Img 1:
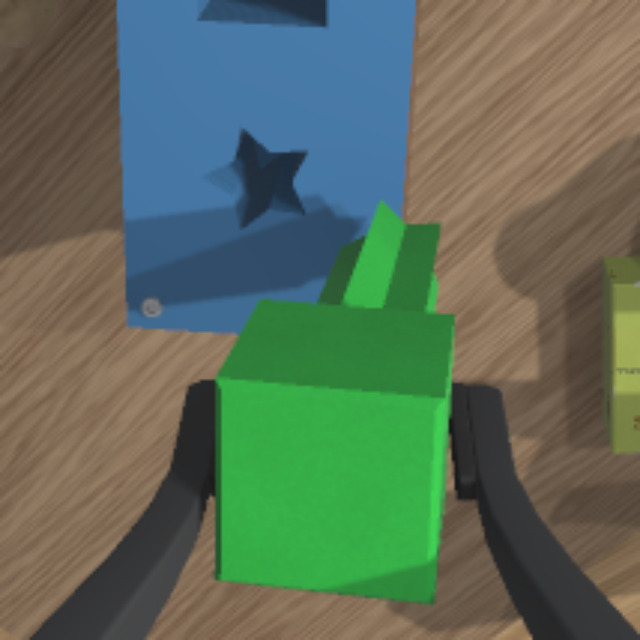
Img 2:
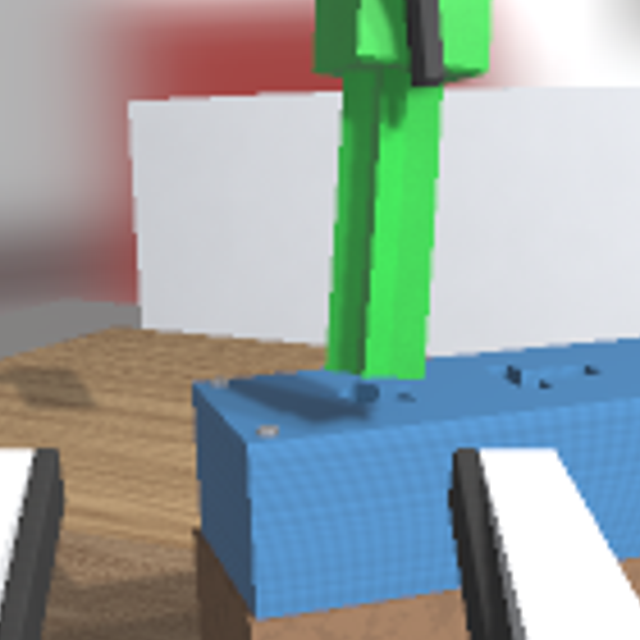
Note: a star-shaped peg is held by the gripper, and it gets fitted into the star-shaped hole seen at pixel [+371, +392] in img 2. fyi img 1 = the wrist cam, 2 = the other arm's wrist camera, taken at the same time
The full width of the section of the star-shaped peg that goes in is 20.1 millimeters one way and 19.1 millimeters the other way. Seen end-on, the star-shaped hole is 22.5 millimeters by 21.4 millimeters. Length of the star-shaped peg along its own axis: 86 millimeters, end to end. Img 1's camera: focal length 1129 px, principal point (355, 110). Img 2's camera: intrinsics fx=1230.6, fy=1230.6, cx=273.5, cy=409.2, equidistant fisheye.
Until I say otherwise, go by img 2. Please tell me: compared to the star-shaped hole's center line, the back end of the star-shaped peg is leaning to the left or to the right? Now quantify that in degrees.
Right, 5.5°
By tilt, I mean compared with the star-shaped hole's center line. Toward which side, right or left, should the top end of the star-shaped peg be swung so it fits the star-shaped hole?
left
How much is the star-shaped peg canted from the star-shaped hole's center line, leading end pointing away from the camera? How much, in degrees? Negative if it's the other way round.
-7.4
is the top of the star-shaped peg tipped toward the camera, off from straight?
no
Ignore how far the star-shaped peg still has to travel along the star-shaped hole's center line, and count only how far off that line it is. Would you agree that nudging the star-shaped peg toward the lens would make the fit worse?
Yes
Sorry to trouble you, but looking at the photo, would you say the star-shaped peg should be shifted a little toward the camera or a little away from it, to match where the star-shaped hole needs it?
away
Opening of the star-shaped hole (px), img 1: (259, 180)
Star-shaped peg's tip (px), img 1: (395, 250)
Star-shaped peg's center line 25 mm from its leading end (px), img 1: (381, 300)
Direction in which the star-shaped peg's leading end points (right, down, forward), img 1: [0.13, -0.22, 0.97]
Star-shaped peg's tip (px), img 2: (378, 373)
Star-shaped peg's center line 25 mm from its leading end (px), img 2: (386, 248)
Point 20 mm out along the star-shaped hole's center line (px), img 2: (369, 304)
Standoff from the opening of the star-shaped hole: 11 mm
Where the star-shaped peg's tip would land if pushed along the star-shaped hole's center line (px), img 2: (379, 427)
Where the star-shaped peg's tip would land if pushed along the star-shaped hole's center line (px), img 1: (396, 225)
